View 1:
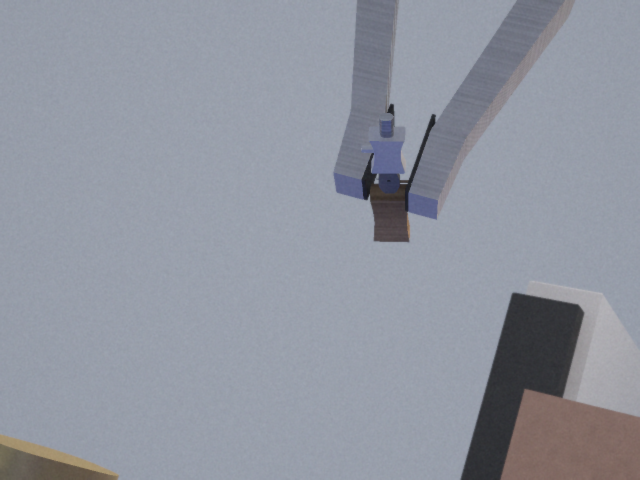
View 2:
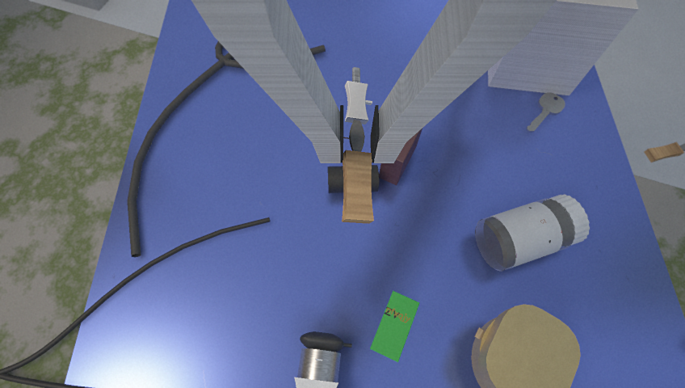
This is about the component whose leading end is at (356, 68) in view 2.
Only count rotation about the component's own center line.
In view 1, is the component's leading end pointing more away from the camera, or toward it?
Toward
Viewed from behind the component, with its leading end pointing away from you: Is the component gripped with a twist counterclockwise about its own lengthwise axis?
No
